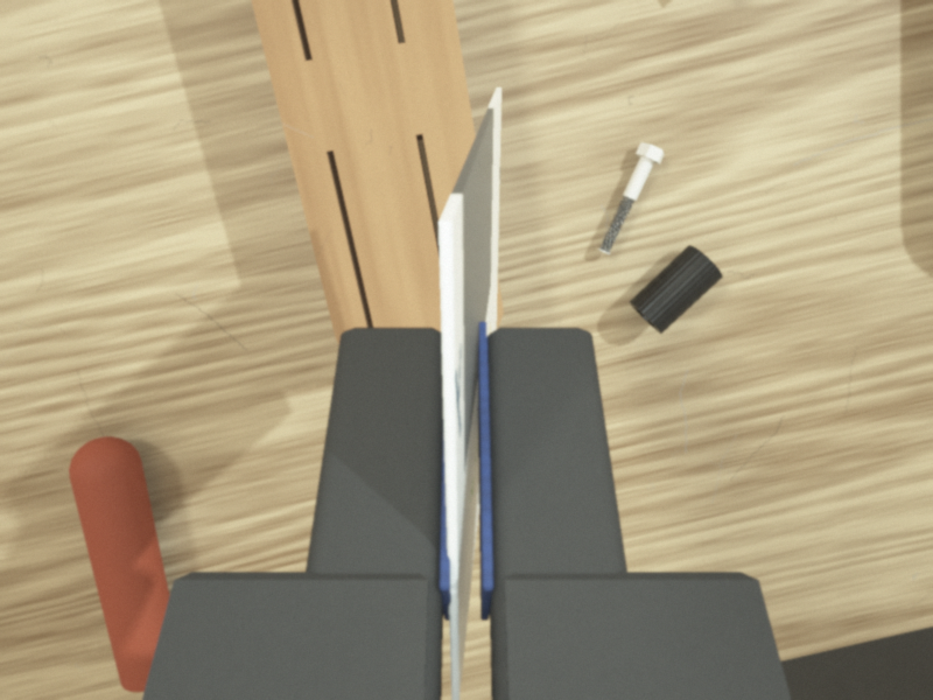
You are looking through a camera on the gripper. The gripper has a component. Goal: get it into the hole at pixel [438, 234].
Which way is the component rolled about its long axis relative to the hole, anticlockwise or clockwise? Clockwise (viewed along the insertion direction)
Clockwise
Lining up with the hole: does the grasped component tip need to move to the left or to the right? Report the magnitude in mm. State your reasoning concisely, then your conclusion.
Tip at (496, 225), hole at (438, 234)
Gap along the axis ≈ 46.6 mm
Pushed straight in, it lands at (479, 211)
Its miss has a component of 41.2 px to the right
Scale that way ≈ 3.5 px/mm
Offset = 41.2 / 3.5 = 11.8 mm
Final answer: Left, 11.8 mm
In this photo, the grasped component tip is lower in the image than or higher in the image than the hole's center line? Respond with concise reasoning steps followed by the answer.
Tip at (496, 225), hole at (438, 234)
Gap along the axis ≈ 46.6 mm
Pushed straight in, it lands at (479, 211)
Its miss has a component of 23.4 px toward the top of the picture
Scale that way ≈ 3.57 px/mm
Offset = 23.4 / 3.57 = 6.6 mm
Final answer: Higher
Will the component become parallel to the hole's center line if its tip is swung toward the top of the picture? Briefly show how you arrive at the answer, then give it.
Tip at (496, 225)
50 mm back along its center line: (479, 334)
If it were straight, that would be at (536, 258)
The difference has a component of 77.1 px toward the bottom of the picture
At about 7.2 px/mm, that's 77.1 / 7.2 = 10.7 mm
Its rear end leans asin(10.7 / 50) = 12° that way, so its tip points toward the top of the picture
Final answer: No
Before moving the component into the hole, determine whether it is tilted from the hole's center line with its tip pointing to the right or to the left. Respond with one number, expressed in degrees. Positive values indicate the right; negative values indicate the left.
8
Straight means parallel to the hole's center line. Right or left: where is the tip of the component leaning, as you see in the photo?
right
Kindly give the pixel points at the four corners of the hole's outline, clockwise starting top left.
(415, 136), (422, 135), (458, 324), (451, 325)
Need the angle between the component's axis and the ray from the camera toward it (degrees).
18 degrees
